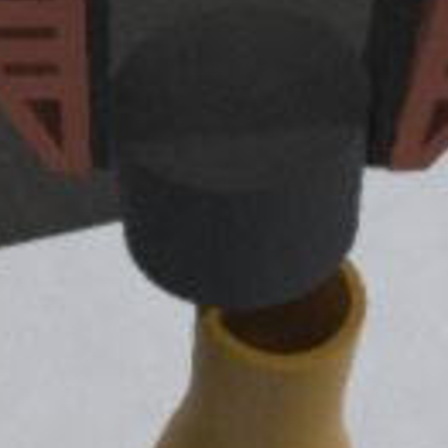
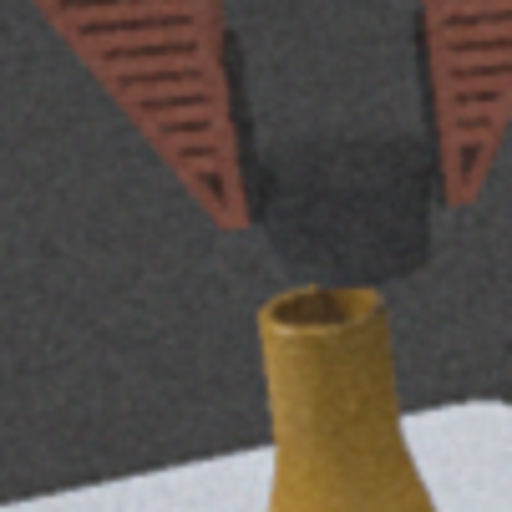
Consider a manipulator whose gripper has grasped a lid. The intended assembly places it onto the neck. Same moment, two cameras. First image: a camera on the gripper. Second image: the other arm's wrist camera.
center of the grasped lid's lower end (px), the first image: (239, 221)
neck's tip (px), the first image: (281, 296)
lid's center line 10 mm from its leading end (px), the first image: (238, 135)
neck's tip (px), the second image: (322, 307)
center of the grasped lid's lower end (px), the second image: (349, 254)
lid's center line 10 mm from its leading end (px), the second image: (347, 185)
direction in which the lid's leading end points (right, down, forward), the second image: [-0.06, 0.89, 0.45]
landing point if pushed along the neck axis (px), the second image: (356, 310)
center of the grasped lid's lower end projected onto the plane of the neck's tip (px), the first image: (234, 277)
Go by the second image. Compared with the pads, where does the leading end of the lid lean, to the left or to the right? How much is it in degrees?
5 degrees left
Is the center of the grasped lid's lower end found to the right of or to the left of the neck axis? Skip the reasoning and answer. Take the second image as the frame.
right
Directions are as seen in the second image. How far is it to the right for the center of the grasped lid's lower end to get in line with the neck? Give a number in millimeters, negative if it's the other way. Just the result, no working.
-4.4
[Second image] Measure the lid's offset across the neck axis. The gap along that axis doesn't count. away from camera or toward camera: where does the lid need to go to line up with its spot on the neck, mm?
away from camera, 2.5 mm
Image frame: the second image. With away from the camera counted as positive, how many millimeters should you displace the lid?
2.5 mm
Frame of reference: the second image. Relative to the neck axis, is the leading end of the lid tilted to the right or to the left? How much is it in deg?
4 degrees left
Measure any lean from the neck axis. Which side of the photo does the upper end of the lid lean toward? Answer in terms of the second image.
The right.
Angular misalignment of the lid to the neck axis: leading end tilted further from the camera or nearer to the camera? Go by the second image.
further
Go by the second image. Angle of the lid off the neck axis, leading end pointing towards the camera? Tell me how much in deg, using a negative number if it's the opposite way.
-5
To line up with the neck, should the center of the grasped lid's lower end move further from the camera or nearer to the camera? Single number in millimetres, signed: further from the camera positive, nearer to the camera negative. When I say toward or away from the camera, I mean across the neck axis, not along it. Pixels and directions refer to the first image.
-1.7
